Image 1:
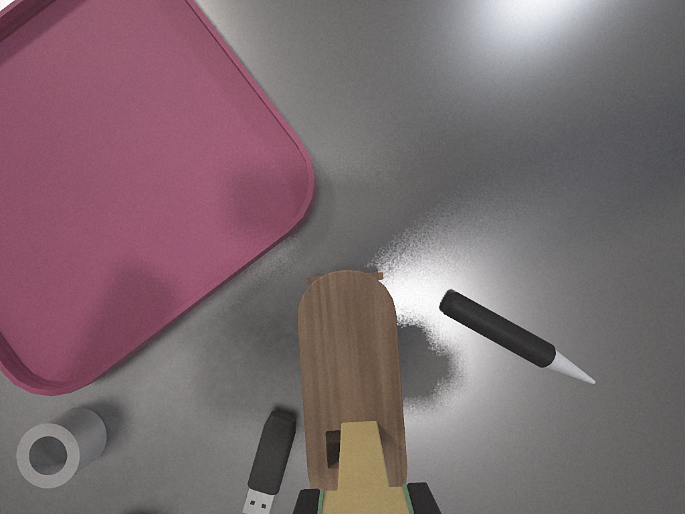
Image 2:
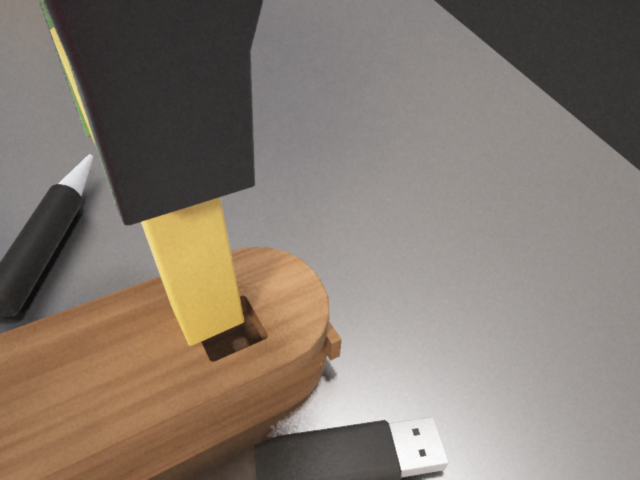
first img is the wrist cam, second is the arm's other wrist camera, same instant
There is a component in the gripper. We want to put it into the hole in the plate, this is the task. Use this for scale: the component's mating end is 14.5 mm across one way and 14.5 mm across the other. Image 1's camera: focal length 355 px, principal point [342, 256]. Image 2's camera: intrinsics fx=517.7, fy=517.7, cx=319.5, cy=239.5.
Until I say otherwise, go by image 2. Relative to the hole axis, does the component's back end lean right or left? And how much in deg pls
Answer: 2° left

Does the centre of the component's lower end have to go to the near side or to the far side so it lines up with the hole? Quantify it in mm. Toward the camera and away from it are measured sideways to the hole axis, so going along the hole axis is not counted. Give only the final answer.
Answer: 5.4 mm to the near side

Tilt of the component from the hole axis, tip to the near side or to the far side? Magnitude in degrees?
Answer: 1° to the far side

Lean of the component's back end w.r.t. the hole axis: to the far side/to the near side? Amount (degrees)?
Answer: 1° to the near side
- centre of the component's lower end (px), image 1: [360, 440]
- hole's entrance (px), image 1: [345, 448]
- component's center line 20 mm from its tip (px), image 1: [362, 466]
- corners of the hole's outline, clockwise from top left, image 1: [325, 431], [362, 428], [365, 466], [327, 469]
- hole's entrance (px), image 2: [228, 326]
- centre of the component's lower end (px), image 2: [207, 312]
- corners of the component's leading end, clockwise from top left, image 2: [170, 303], [223, 281], [245, 321], [189, 346]
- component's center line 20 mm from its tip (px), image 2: [192, 260]
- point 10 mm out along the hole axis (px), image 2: [224, 302]
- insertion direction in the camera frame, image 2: [-0.03, 0.70, 0.71]
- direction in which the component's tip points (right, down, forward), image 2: [0.00, 0.69, 0.73]
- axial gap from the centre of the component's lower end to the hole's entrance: 0.4 mm
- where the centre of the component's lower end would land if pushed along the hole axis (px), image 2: [207, 313]
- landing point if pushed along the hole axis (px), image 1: [360, 439]
